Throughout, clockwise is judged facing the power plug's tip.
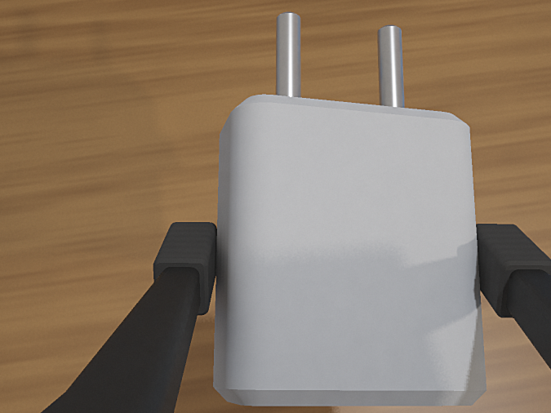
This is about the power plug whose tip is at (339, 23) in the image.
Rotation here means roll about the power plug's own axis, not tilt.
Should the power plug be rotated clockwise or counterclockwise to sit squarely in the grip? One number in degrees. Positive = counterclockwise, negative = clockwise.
-14
